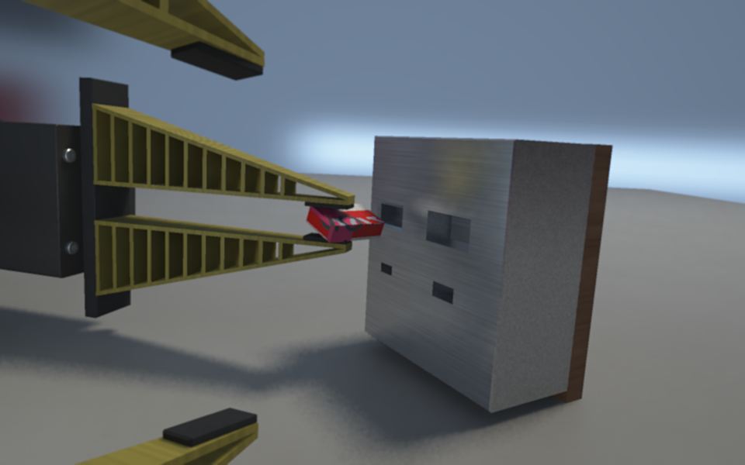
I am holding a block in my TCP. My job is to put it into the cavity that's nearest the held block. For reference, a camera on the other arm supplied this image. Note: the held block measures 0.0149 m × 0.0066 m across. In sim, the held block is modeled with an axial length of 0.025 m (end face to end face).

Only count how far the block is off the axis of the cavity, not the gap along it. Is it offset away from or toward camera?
Toward
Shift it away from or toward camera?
Away
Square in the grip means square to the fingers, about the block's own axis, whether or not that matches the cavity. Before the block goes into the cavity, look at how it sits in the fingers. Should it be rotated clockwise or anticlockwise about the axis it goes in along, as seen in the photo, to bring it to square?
It should be rotated anticlockwise.
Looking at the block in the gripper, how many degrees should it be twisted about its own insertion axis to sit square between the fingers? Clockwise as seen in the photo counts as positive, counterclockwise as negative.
-20.5°
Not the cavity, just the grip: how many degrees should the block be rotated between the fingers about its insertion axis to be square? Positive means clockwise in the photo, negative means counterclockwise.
-20.5°
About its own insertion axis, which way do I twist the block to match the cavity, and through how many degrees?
Counterclockwise, through 20.5 degrees.
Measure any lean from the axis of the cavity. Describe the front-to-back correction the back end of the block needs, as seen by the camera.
Leaning away from the camera
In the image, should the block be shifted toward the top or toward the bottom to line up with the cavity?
Toward the top
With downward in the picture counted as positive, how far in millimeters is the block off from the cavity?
+1.7 mm
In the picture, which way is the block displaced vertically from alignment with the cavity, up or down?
Down
